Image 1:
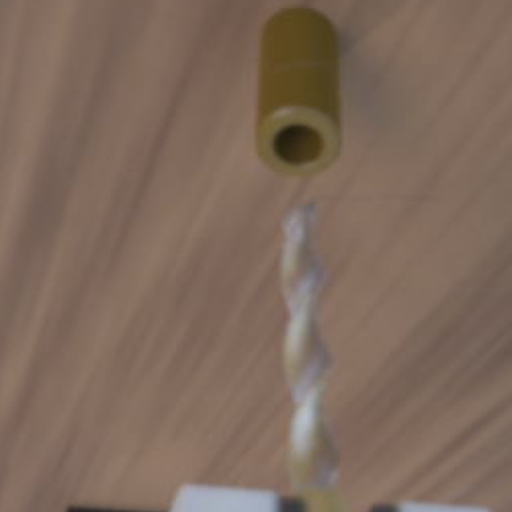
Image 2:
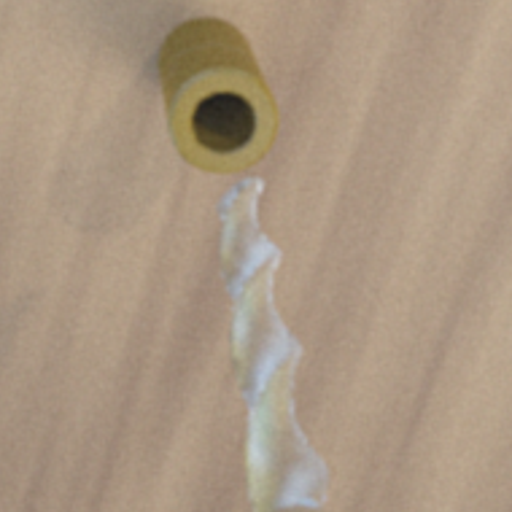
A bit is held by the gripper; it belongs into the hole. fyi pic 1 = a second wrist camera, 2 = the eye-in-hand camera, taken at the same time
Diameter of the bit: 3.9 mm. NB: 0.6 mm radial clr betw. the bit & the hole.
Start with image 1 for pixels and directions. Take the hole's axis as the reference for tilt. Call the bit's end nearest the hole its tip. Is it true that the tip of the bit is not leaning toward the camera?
Yes
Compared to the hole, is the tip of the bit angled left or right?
Left.
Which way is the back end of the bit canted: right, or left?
It's canted right.
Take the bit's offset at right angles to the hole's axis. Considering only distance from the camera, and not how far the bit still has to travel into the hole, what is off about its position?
It is too close to the camera
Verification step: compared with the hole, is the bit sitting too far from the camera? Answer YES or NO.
NO
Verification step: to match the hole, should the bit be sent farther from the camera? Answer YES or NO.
YES
